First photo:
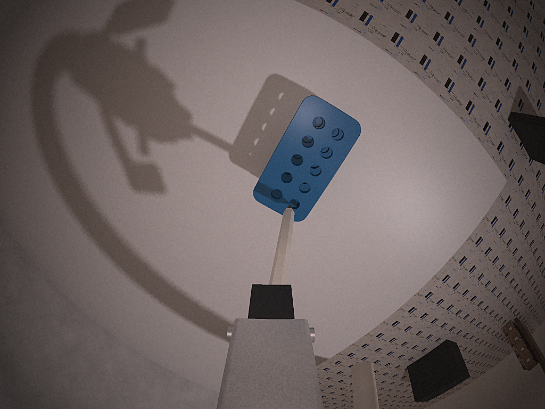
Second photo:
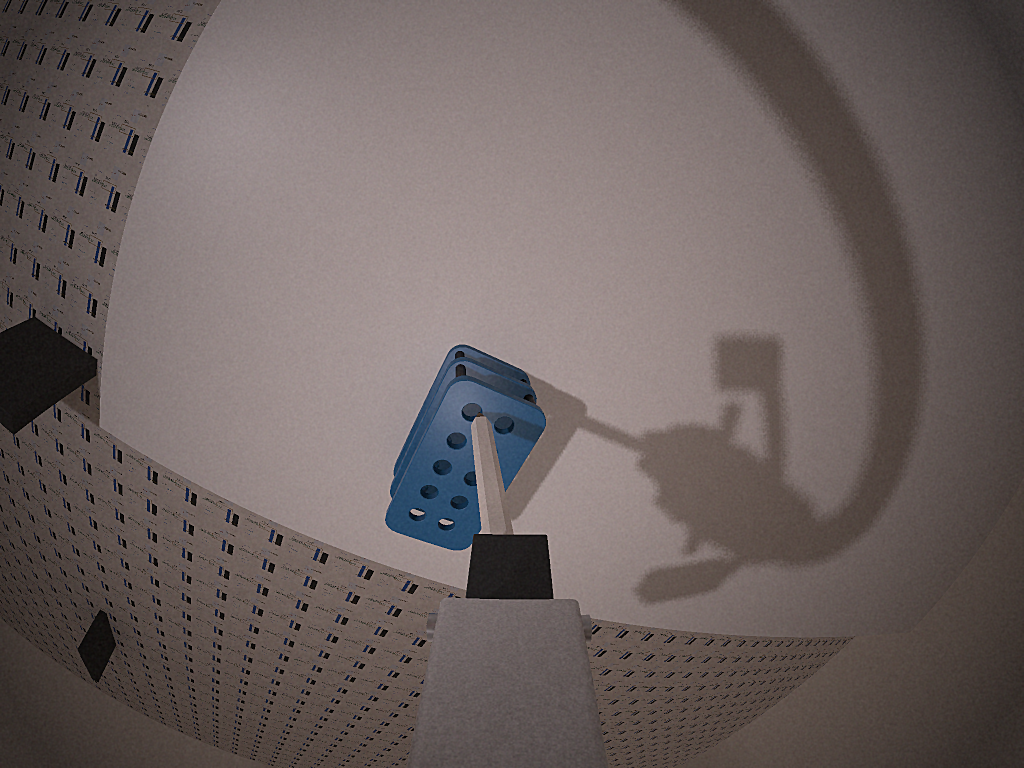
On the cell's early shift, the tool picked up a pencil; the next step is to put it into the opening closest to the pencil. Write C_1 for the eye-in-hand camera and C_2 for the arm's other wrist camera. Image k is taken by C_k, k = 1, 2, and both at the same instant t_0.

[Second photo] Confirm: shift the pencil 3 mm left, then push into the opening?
Not yet. Tilt the pencil's tail end 3° to the far side, pivoting on its leading end. Then make that move, and slide it straight in.
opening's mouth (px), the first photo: (294, 204)
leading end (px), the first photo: (290, 205)
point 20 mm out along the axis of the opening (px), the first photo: (292, 215)
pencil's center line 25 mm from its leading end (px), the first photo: (287, 221)
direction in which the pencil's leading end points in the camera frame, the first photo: [0.14, -0.44, 0.89]
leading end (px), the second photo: (479, 412)
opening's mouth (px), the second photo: (472, 412)
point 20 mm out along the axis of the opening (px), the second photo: (474, 435)
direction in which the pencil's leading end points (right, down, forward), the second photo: [-0.13, -0.33, 0.93]
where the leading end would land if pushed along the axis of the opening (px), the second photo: (479, 411)
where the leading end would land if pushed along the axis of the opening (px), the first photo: (290, 204)

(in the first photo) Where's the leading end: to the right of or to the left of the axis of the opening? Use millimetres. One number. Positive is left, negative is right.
3

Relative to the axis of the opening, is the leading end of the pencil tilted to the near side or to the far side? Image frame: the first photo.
near side

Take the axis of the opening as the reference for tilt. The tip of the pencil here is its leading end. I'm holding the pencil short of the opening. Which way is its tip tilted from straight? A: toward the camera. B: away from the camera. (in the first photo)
A
